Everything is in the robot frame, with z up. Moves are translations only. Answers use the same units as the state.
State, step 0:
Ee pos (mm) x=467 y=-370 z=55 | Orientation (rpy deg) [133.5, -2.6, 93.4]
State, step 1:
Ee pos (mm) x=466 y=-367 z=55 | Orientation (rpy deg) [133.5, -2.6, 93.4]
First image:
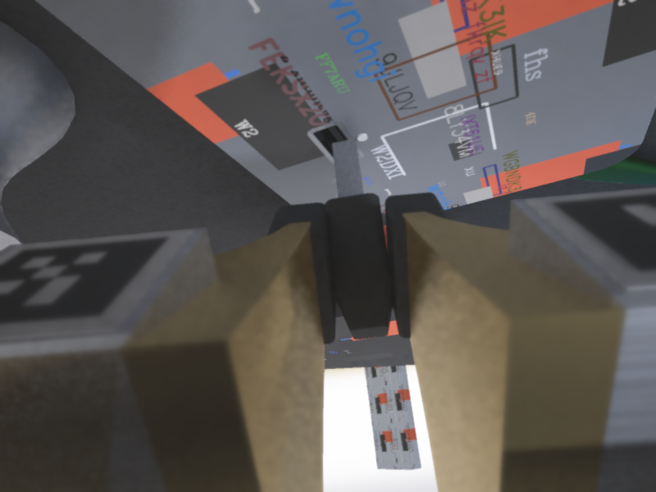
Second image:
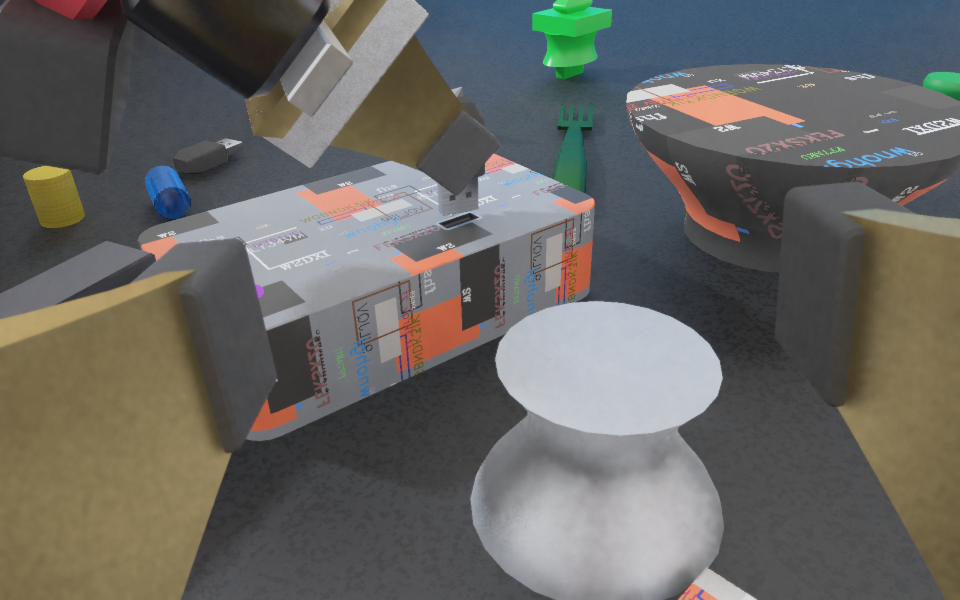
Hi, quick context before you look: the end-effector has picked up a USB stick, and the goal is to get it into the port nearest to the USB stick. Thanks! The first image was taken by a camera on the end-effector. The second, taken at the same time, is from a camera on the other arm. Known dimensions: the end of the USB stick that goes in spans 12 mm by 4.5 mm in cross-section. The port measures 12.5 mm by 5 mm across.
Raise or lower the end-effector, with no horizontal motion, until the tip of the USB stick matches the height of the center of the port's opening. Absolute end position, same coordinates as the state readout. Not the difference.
x=466 y=-367 z=52
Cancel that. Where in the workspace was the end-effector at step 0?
x=467 y=-370 z=55
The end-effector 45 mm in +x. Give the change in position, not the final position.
x=45 y=0 z=0
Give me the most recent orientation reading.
[133.5, -2.6, 93.4]
